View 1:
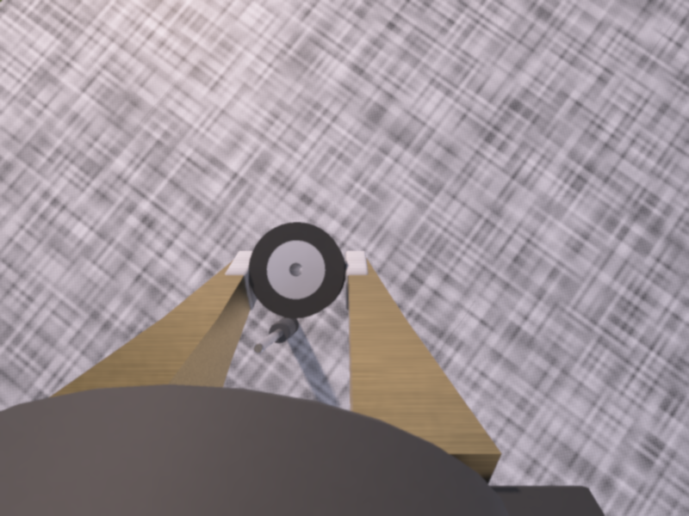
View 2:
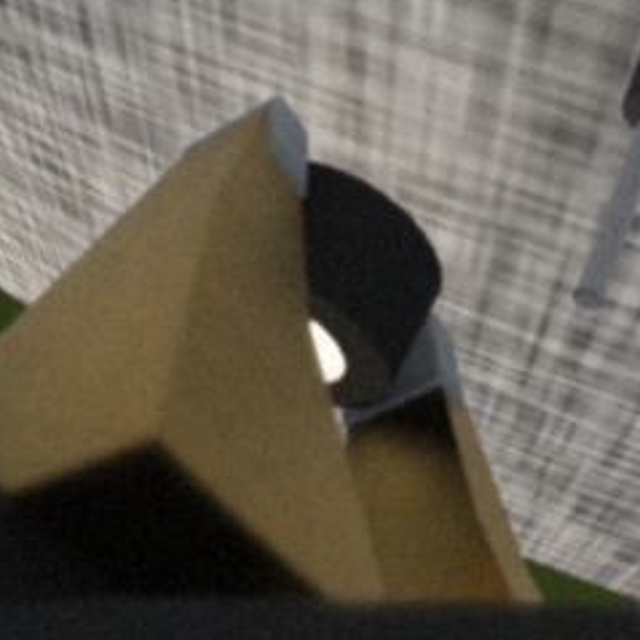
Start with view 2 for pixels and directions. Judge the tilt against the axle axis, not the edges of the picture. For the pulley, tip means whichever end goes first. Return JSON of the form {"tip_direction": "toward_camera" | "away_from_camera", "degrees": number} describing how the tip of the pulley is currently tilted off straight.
{"tip_direction": "toward_camera", "degrees": 1.8}

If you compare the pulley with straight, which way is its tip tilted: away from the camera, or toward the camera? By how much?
Toward the camera, 1.8 degrees

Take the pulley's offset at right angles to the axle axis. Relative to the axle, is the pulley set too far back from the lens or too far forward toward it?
Too far back from the lens, 8.8 mm.

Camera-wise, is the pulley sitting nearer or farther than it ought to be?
farther

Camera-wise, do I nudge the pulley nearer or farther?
nearer

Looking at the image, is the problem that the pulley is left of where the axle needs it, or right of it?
It's left of it.

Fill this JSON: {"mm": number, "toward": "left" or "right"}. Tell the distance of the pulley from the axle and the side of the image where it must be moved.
{"mm": 31.8, "toward": "right"}

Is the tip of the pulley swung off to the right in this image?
No.

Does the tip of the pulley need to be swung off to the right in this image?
Yes.
